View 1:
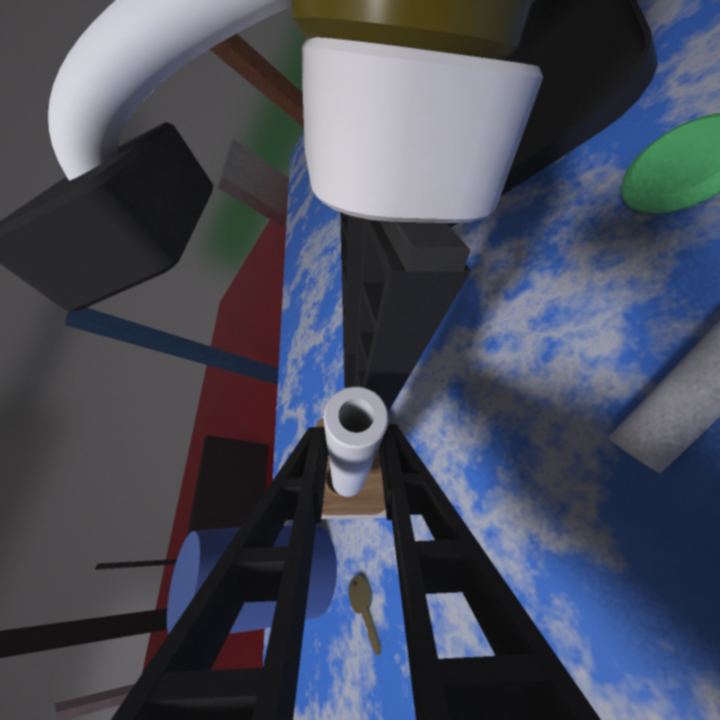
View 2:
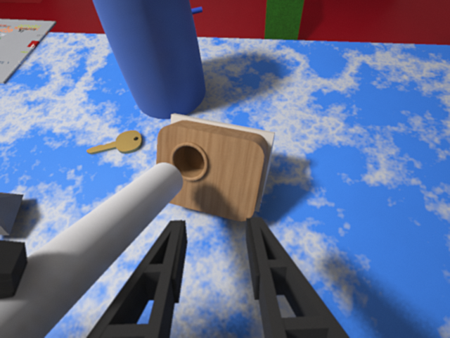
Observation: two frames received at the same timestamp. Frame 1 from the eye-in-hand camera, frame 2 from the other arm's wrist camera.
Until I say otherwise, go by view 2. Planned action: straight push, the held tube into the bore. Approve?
Not yet. Tilt the held tube's back end 3 degrees up in the image, pivoting on its tip. Move the held tube 5.1 mm right and 4.2 mm up in the image. Then slide it straight in.
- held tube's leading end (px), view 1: (348, 479)
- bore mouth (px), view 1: (341, 476)
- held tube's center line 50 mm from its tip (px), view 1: (350, 462)
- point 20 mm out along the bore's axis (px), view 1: (340, 471)
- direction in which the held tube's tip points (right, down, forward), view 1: [-0.07, 0.49, 0.87]
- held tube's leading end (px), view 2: (166, 179)
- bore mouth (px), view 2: (188, 162)
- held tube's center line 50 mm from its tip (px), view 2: (107, 231)
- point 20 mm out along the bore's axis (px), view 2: (173, 173)
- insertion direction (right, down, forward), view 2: [0.26, -0.30, 0.92]
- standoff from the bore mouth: 19.0 mm
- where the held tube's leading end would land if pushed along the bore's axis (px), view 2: (180, 168)
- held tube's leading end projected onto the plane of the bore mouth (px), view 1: (348, 483)
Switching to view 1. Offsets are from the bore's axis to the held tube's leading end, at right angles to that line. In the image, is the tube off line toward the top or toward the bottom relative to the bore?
Toward the bottom
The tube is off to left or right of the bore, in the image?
Right
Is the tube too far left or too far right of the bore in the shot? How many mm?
Right, 4.9 mm
